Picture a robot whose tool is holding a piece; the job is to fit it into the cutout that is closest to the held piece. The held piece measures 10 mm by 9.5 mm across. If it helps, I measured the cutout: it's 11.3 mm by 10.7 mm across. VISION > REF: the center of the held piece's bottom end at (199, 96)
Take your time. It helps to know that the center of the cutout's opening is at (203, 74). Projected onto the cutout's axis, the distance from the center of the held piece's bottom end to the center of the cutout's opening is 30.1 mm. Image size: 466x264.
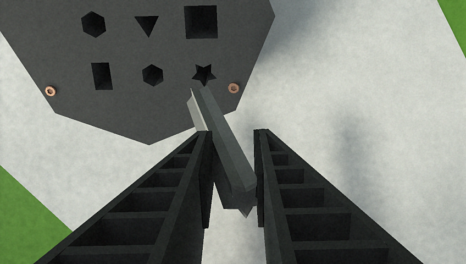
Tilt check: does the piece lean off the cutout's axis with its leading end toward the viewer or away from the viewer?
Away

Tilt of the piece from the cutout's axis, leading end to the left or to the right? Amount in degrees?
Left, 12.6°

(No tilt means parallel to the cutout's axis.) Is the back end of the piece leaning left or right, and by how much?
Right, 12.6°

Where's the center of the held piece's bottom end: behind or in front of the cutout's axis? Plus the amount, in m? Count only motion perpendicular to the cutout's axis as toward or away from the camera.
In front, 0.0011 m

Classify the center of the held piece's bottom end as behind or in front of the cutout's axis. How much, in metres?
In front, 0.0011 m

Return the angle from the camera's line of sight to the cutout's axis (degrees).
17.9°

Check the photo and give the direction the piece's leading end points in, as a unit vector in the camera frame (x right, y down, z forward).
[-0.22, -0.40, 0.89]

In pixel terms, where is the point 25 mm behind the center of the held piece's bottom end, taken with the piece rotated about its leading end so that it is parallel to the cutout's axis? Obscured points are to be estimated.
(192, 124)

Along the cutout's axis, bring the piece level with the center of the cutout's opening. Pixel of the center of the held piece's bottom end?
(205, 72)
